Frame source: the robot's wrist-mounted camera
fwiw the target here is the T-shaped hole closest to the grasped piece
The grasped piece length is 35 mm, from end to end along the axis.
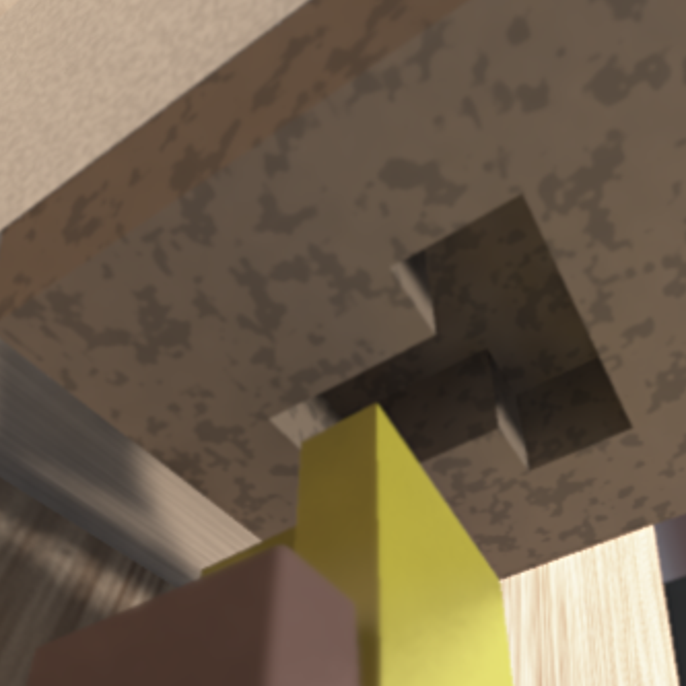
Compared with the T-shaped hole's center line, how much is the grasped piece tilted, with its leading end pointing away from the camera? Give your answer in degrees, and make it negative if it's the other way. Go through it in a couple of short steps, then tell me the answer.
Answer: If it were straight, the grasped piece would be seen about 55° from end-on
It's seen about 45° from end-on
Its rear end leans 55 - 45 = 10° nearer to the camera, so its leading end points further from the camera
Final answer: 10
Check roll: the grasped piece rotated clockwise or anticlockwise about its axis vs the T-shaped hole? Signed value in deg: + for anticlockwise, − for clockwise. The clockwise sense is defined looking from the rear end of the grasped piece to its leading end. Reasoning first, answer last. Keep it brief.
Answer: Across its leading end, its midline runs from [232, 598] to [445, 503]
Matched to the T-shaped hole, that would run from [233, 598] to [445, 502]
So it's rolled about 1° clockwise
Final answer: -1
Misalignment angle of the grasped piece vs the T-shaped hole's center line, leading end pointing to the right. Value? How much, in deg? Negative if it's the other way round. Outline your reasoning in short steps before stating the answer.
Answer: Leading end at [333, 553]
10 mm back along its center line: [331, 624]
If it were straight, that would be at [337, 634]
The difference has a component of 4.1 px to the left
At about 9.8 px/mm, that's 4.1 / 9.8 = 0.4 mm
Its rear end leans asin(0.4 / 10) = 2° that way, so its leading end points to the right
Final answer: 2
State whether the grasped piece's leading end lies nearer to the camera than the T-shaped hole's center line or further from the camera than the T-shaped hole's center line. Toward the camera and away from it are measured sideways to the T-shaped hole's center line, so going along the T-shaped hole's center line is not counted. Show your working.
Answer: Leading end at [333, 553], T-shaped hole at [438, 399]
Gap along the axis ≈ 9.6 mm
Pushed straight in, it lands at [329, 481]
Its miss has a component of 72.8 px further from the camera
Scale that way ≈ 6.59 px/mm
Offset = 72.8 / 6.59 = 11.0 mm
Final answer: further
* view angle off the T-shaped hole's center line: 46°
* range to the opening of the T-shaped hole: 9.3 cm
